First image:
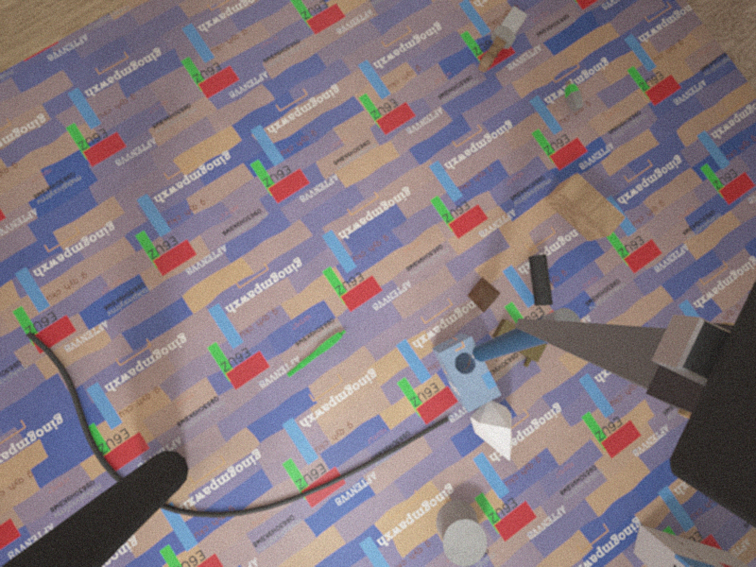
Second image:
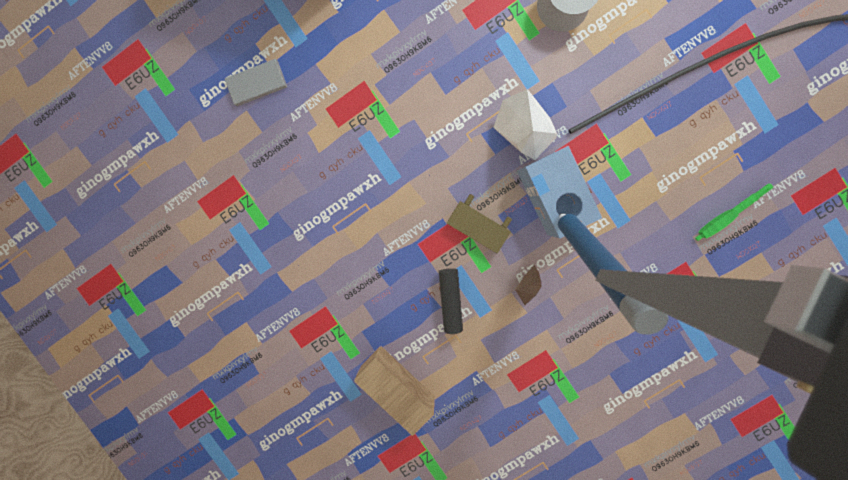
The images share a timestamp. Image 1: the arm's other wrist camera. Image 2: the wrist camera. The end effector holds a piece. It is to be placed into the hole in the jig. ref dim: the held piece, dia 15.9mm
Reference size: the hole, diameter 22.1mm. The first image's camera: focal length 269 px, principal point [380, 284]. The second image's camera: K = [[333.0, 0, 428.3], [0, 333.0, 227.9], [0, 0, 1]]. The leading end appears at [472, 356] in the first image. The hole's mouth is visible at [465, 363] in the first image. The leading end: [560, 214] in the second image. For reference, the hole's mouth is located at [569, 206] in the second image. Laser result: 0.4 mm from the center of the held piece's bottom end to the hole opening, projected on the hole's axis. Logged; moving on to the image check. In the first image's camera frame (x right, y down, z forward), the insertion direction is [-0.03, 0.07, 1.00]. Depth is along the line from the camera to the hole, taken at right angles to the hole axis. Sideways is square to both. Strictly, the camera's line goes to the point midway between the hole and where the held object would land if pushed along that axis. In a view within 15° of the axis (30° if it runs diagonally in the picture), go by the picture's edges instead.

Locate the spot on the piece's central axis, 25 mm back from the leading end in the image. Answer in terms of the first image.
[482, 352]
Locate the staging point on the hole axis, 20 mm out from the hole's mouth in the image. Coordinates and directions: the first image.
[472, 367]
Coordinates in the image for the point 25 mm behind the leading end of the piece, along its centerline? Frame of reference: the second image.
[569, 225]
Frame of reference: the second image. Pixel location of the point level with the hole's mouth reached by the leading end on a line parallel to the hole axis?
[560, 214]
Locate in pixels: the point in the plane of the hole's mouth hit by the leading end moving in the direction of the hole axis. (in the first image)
[472, 356]
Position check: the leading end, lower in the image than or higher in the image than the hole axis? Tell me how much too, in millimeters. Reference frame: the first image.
10 mm higher
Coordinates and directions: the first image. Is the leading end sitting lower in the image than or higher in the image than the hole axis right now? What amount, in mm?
10 mm higher
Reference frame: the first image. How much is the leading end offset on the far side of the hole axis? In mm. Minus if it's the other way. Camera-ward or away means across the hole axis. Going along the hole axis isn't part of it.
3
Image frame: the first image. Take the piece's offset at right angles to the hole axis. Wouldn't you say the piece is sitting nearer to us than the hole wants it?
No
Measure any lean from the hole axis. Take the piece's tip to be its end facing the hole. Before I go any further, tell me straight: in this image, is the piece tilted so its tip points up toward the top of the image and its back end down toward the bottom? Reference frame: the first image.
No
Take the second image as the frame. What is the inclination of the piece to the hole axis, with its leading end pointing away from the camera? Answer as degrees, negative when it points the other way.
2
